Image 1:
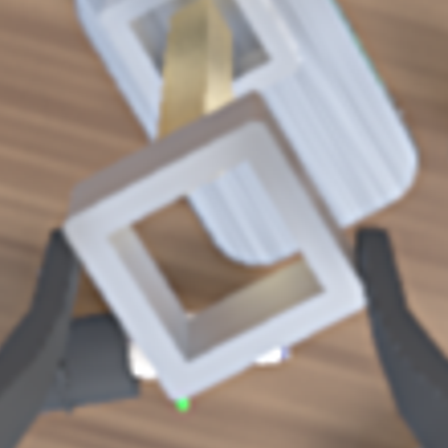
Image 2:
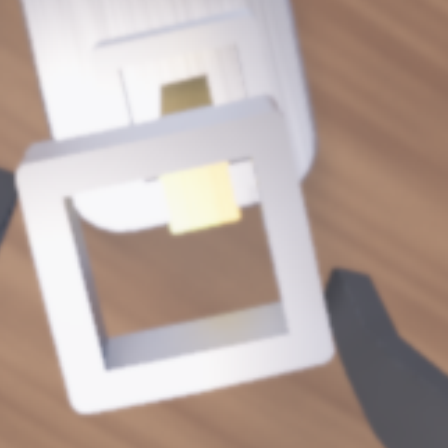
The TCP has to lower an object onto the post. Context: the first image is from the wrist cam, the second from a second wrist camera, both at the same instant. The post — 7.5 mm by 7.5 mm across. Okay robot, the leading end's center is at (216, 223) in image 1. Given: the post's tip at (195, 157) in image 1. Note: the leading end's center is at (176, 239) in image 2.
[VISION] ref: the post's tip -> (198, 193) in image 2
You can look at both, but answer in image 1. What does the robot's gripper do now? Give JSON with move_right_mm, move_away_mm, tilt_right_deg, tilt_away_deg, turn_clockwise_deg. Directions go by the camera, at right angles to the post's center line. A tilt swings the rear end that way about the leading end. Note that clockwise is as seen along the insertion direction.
{"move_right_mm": -2.7, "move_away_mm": 0.5, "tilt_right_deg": 0, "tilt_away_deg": 0, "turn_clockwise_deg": 0}
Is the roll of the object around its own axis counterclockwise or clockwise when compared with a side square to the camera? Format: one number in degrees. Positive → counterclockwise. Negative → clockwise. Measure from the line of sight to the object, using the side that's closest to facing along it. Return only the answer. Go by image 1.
30
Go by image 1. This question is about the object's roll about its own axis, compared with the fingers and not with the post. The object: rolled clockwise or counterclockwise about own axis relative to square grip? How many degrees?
counterclockwise, 30 deg
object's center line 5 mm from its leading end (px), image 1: (216, 245)
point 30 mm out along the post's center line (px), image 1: (190, 277)
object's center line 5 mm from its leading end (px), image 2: (176, 254)
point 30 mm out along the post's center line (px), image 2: (208, 279)
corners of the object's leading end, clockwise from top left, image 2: (23, 145), (274, 90), (323, 326), (81, 377)
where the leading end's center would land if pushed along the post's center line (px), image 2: (174, 189)
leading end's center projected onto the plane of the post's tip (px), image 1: (216, 154)
